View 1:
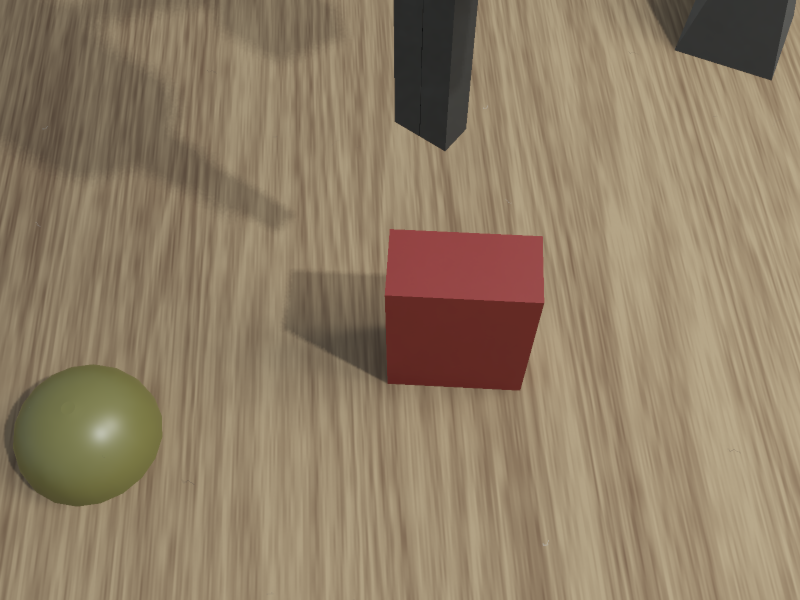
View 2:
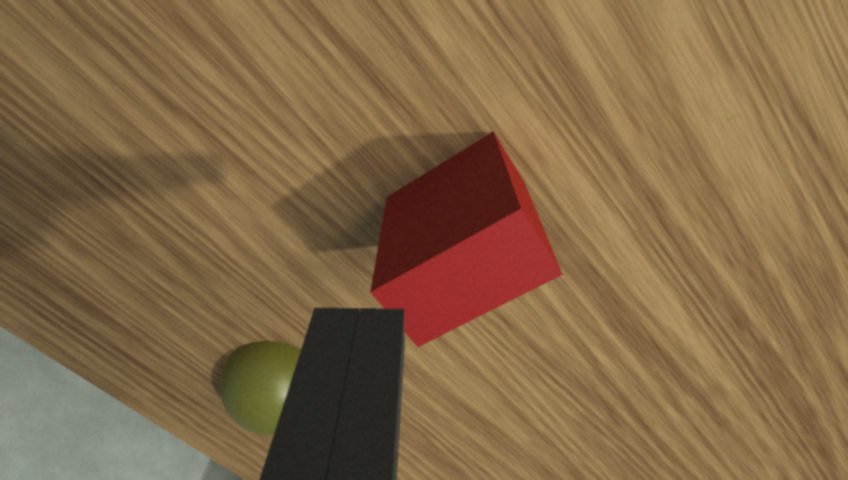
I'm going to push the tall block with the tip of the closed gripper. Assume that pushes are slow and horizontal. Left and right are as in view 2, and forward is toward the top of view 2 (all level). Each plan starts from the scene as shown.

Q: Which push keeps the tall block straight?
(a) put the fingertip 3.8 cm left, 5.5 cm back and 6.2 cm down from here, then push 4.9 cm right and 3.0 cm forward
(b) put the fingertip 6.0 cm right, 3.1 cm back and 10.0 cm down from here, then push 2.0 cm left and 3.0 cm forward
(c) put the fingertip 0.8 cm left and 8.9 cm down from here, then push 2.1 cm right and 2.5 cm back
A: (a)
